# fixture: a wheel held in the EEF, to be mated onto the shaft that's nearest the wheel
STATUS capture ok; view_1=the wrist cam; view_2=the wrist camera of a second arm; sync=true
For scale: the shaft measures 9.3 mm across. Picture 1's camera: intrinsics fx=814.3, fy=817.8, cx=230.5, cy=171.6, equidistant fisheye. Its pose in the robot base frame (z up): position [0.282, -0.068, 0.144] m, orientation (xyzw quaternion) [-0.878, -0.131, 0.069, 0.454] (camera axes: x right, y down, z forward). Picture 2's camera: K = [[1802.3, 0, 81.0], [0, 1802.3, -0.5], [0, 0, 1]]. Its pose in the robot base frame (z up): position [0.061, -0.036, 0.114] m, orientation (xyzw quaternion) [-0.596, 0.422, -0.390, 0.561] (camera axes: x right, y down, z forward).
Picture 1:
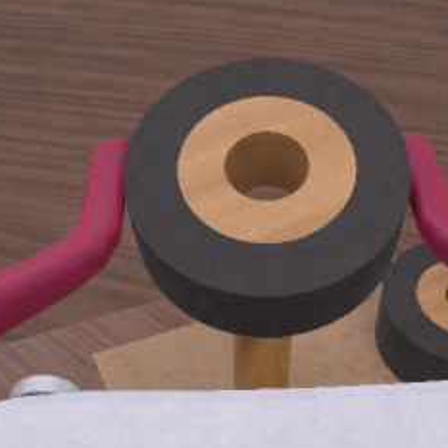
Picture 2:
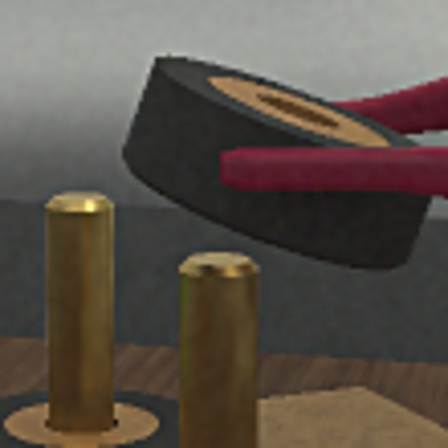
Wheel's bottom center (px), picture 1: (267, 218)
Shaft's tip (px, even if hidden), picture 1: (266, 228)
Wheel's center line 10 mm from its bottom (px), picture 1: (266, 175)
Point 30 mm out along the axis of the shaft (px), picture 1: (271, 36)
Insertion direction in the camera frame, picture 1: [0.00, 0.82, 0.58]
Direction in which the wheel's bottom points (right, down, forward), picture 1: [0.05, 0.57, 0.82]
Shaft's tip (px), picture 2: (218, 259)
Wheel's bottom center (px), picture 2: (262, 209)
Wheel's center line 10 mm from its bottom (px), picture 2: (291, 129)
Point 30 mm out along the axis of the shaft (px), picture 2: (217, 1)
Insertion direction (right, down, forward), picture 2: [0.01, 1.00, 0.07]
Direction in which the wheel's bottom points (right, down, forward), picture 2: [-0.33, 0.94, 0.12]
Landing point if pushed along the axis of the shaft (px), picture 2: (262, 259)
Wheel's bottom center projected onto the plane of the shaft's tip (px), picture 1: (266, 252)

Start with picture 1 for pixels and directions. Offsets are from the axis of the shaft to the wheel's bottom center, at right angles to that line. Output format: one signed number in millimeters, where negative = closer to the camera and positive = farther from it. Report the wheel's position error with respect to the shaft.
-5.0

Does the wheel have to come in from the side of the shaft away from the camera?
No

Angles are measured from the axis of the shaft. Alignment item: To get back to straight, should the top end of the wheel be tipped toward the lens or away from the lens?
The top end should be tipped 20° away from the lens.

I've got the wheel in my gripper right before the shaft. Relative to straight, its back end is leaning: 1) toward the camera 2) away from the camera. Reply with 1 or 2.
1

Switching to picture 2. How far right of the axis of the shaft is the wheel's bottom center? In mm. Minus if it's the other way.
5.1

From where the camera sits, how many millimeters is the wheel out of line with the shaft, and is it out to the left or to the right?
5.1 mm, to the right
